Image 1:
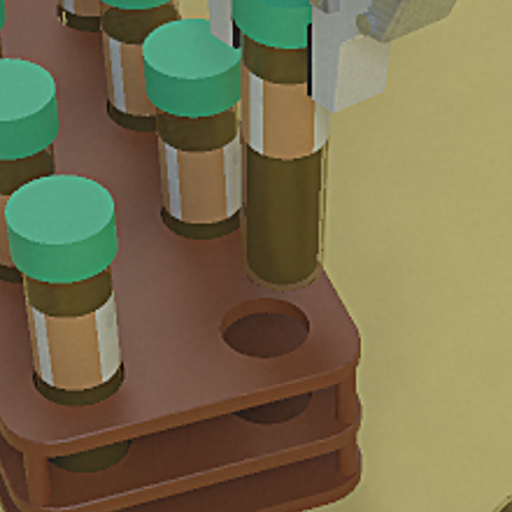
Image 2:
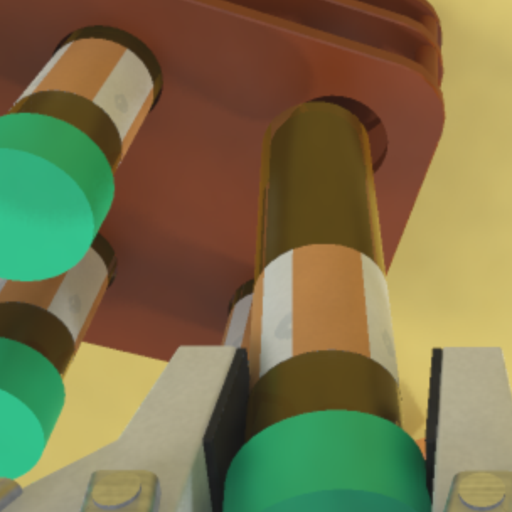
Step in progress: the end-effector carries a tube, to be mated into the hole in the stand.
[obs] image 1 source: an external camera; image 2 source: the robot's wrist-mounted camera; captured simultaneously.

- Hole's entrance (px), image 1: (265, 327)
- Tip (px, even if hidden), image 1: (282, 263)
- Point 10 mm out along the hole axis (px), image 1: (263, 295)
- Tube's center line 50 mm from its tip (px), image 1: (285, 103)
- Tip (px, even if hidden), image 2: (316, 145)
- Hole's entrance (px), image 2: (335, 142)
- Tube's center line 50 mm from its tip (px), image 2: (322, 331)
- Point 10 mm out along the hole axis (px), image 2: (331, 168)
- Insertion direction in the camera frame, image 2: [-0.05, -0.45, 0.89]
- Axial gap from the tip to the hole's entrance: 14.2 mm
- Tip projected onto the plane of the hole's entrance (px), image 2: (323, 109)
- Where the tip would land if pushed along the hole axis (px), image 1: (284, 309)
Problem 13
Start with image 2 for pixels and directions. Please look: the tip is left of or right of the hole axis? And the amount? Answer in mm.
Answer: Left, 3.4 mm
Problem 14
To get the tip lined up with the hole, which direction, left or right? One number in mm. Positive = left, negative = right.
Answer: -3.4
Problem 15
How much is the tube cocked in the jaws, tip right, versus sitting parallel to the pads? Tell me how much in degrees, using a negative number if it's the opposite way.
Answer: -9
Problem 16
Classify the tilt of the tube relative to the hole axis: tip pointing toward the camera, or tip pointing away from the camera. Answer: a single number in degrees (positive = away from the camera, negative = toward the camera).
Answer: -1
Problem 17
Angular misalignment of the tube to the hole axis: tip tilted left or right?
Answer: Left
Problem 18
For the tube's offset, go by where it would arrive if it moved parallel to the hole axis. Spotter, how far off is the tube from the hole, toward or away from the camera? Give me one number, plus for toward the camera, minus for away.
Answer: +6.6 mm
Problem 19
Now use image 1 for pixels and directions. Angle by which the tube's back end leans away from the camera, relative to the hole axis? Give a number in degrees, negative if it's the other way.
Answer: -6
